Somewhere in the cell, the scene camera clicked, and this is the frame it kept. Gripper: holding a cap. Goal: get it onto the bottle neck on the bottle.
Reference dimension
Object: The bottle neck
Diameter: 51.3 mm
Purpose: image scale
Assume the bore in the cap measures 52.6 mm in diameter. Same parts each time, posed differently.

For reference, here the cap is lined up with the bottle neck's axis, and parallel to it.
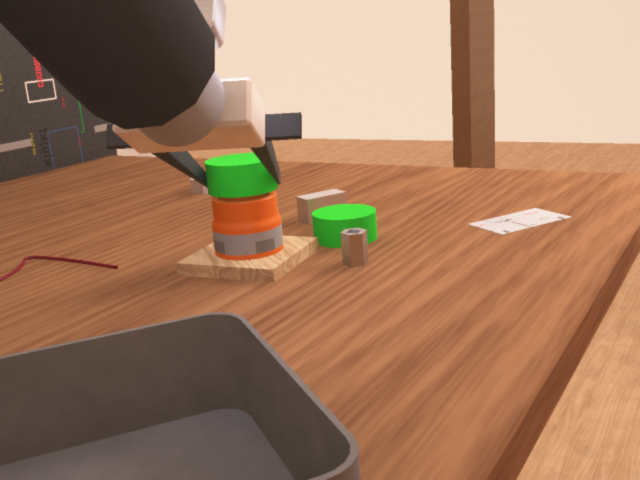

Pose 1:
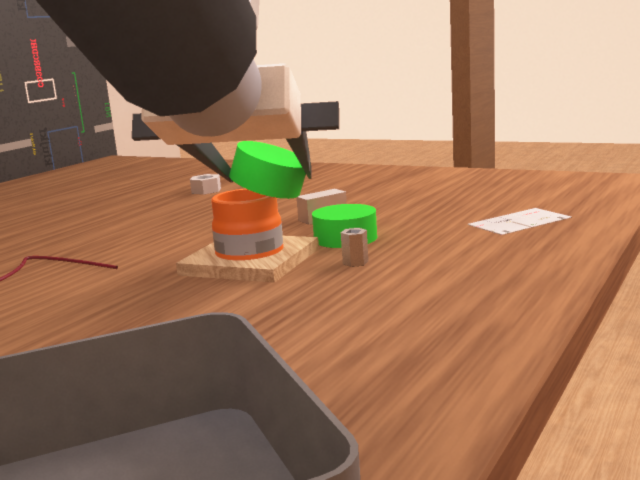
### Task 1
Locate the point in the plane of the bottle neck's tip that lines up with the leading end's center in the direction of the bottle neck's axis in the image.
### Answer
(266, 200)

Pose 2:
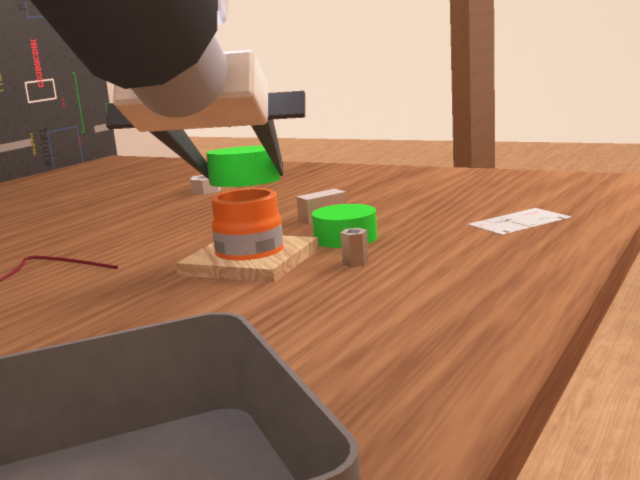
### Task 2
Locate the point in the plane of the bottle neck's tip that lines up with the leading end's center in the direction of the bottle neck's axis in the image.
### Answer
(246, 196)

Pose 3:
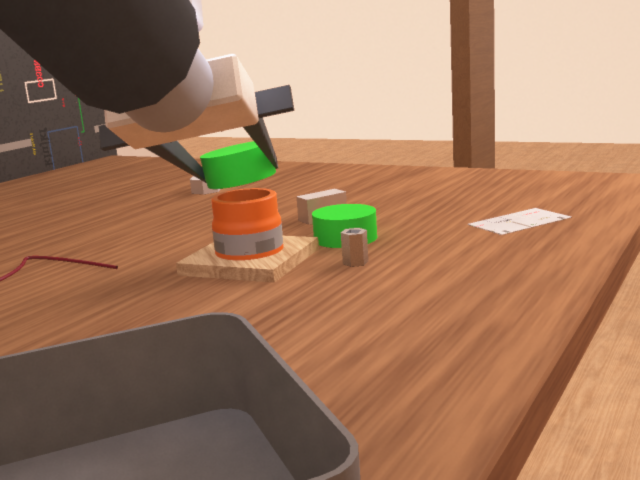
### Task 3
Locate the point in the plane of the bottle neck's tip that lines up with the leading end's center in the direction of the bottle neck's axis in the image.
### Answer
(243, 195)

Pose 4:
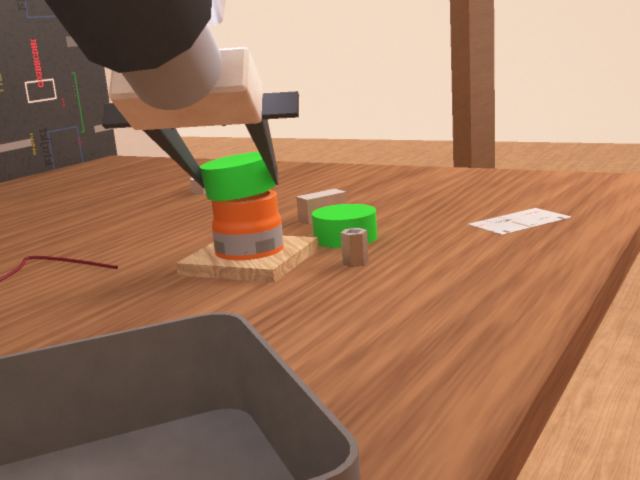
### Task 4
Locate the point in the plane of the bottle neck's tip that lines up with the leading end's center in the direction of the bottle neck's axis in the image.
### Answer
(242, 196)

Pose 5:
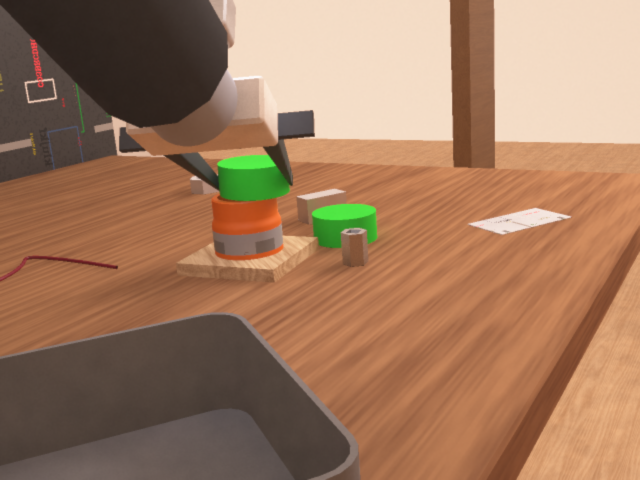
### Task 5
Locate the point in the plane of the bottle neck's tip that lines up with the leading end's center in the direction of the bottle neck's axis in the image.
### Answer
(255, 194)

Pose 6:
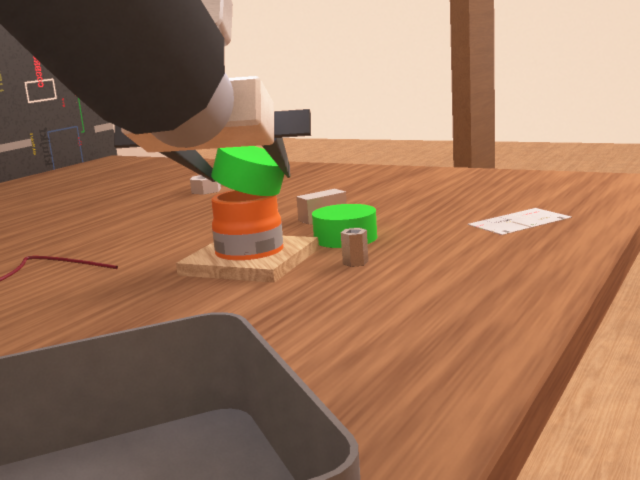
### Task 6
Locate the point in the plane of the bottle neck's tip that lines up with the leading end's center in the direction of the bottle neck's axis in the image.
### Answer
(246, 194)

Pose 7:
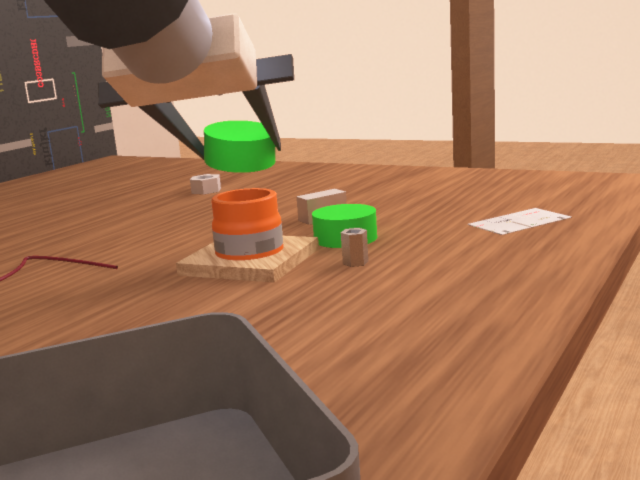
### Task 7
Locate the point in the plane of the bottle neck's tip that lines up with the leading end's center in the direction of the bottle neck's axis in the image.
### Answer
(243, 195)
